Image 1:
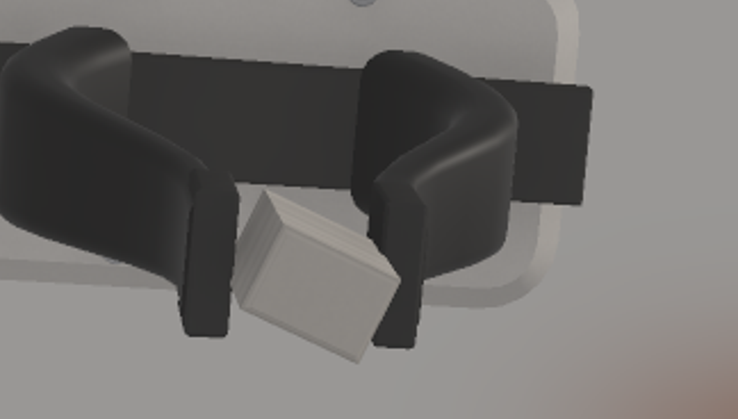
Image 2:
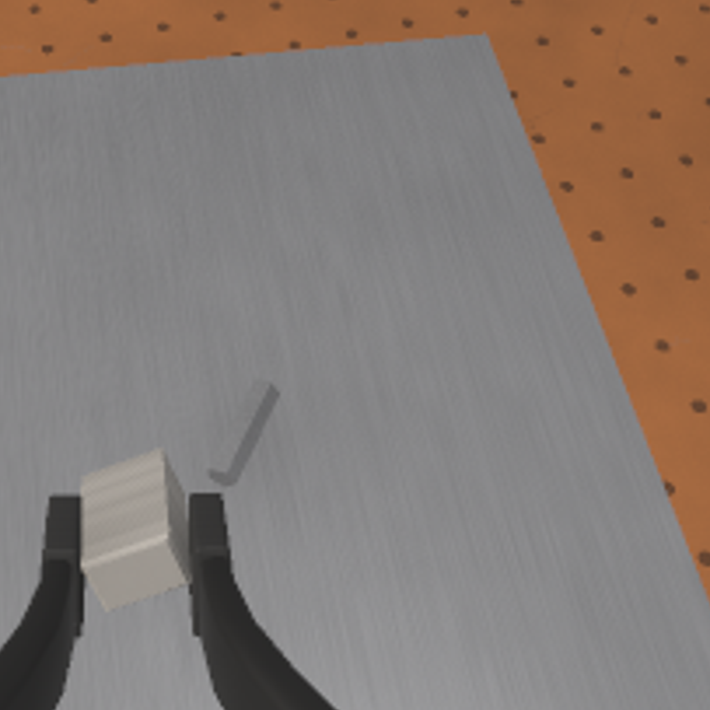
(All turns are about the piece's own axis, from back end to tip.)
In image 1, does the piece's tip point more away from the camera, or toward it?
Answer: Toward
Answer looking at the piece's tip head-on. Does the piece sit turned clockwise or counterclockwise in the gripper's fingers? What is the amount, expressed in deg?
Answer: 22° clockwise
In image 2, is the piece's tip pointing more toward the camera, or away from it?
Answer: Away
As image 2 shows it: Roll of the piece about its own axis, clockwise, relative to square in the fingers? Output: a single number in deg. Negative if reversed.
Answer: -22
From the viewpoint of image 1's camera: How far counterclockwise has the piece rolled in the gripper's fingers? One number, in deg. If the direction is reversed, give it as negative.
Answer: -22
